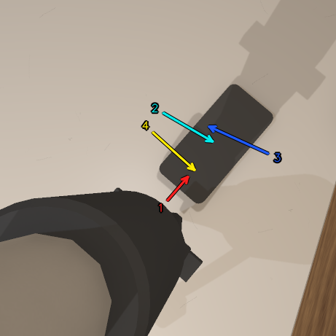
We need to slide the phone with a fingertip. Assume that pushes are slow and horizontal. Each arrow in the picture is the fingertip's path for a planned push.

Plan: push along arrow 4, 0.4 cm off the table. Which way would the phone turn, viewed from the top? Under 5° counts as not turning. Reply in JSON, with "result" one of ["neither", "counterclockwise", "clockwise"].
{"result": "counterclockwise"}
